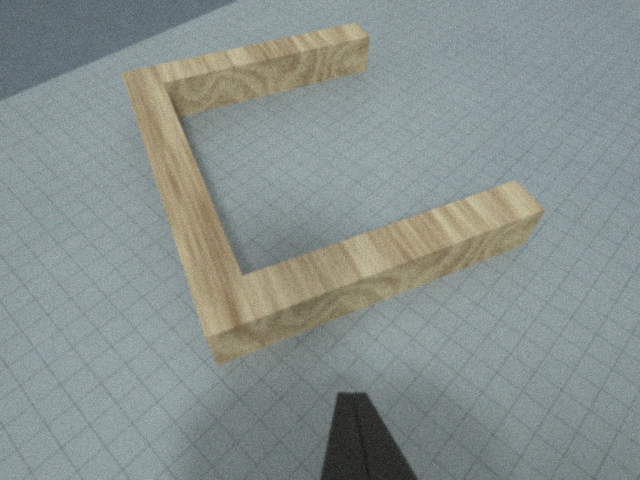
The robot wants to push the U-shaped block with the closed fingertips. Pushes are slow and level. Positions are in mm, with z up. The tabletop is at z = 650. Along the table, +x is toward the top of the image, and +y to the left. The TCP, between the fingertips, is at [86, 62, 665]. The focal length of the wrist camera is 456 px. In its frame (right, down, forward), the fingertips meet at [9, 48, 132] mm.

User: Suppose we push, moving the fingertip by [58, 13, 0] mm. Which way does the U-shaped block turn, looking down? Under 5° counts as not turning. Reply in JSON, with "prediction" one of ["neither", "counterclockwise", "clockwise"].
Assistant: {"prediction": "neither"}
